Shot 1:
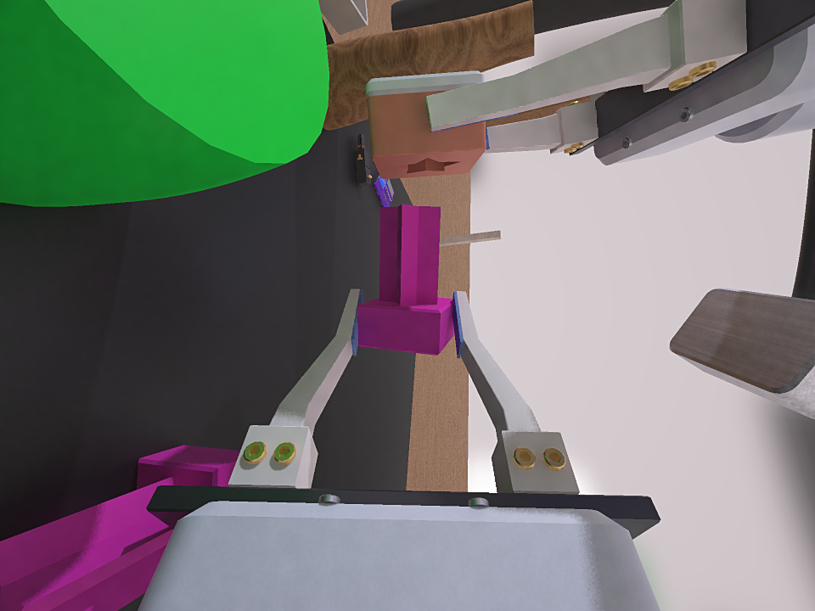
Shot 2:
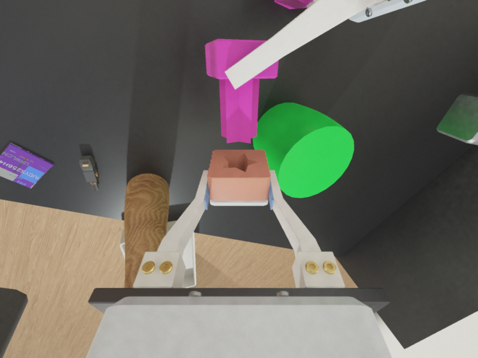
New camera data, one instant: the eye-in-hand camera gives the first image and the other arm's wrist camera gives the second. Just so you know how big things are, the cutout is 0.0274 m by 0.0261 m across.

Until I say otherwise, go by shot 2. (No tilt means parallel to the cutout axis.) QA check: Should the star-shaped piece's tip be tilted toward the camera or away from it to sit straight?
The tip should be tilted 5° away from the camera.

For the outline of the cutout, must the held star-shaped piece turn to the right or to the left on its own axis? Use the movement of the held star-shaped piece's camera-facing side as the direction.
left

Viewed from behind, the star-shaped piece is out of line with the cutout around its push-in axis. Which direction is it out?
Counterclockwise

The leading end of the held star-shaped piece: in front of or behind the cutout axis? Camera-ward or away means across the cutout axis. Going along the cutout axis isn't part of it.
behind
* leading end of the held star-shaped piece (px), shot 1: (412, 208)
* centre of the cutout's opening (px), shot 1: (426, 166)
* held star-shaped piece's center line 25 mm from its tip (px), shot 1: (411, 268)
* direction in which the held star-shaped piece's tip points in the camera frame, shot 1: [0.02, -0.99, -0.17]
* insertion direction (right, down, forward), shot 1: [-0.06, -0.98, -0.17]
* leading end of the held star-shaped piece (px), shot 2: (238, 138)
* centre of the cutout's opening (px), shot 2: (239, 162)
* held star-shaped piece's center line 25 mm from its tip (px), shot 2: (239, 101)
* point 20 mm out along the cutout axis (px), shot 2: (239, 136)
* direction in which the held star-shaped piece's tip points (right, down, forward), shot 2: [-0.01, 0.87, 0.50]
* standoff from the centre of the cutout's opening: 16.0 mm
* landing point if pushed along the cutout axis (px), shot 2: (238, 157)
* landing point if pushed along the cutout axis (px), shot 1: (410, 167)
